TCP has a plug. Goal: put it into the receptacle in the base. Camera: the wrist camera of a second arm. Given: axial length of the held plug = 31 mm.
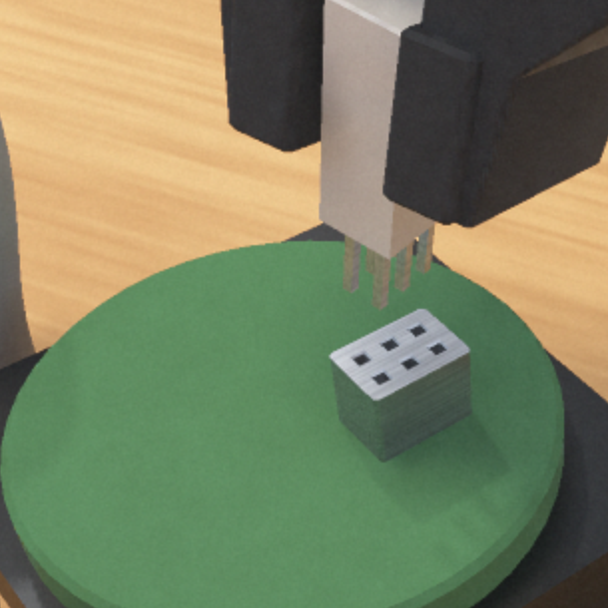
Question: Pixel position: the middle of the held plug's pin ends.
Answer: (387, 278)

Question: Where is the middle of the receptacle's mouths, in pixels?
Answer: (400, 352)

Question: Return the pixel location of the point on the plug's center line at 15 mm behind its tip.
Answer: (397, 151)

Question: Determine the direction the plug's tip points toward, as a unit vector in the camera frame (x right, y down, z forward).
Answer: [-0.16, 0.62, 0.77]

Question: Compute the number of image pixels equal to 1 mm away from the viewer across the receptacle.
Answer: 6.7

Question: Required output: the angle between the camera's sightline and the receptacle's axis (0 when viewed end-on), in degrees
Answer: 47.3 degrees

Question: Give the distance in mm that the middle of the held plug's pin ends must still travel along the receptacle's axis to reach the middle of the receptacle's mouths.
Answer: 9 mm

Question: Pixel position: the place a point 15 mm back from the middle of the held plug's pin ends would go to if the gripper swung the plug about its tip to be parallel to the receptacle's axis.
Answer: (374, 147)

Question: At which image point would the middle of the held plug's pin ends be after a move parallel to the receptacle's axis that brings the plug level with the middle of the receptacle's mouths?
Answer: (393, 345)

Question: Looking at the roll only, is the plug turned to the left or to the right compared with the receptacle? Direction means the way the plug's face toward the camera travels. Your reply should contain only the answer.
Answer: right

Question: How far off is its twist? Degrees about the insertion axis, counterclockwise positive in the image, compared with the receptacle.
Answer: +17.7

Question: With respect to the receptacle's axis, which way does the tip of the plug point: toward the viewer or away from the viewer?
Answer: away

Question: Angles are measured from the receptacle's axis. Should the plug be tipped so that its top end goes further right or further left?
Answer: left

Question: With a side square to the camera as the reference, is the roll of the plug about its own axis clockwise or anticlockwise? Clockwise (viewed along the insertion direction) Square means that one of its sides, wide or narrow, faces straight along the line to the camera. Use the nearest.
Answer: clockwise

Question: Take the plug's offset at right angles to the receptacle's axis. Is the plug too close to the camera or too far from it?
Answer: Too far

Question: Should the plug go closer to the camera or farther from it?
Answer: Closer
